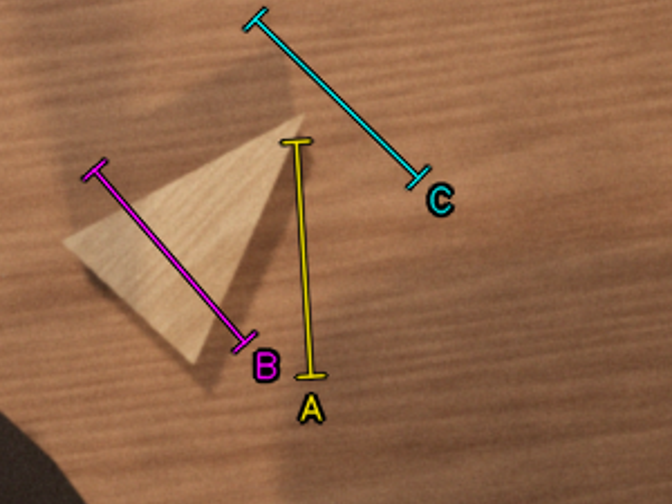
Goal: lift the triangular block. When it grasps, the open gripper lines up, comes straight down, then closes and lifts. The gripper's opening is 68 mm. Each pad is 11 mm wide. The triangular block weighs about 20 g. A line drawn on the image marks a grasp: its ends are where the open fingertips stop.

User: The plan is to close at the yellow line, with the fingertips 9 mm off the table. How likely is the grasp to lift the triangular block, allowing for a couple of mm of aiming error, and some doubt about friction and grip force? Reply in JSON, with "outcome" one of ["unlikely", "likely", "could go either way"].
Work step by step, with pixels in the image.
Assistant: Open fingertips: (296, 141) and (311, 376)
Way in: a finger hits the triangular block at (295, 134).
Answer: {"outcome": "unlikely"}
